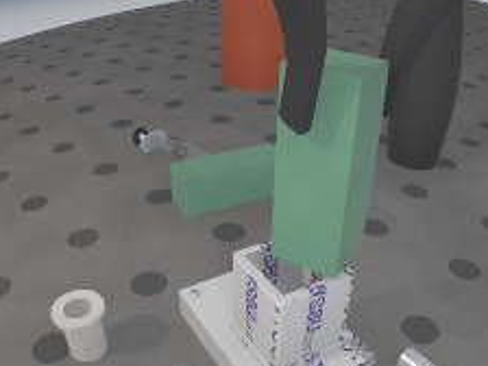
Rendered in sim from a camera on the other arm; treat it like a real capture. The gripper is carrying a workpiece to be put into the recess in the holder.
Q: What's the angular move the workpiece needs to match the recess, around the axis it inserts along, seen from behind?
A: 27 degrees clockwise
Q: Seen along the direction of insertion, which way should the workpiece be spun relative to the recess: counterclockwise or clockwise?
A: It should be spun clockwise.
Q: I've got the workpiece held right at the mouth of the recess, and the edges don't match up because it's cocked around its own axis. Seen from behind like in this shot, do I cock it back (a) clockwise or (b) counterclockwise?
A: a
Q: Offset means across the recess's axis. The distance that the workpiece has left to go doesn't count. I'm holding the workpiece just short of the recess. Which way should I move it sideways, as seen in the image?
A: Left.
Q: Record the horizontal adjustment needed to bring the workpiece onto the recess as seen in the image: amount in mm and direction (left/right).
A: 8.3 mm left
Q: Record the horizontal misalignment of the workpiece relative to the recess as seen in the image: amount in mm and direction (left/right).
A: 8.3 mm right
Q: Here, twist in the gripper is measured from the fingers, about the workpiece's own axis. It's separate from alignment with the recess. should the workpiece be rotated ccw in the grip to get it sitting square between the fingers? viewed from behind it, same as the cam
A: no
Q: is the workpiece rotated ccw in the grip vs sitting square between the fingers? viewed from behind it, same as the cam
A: yes
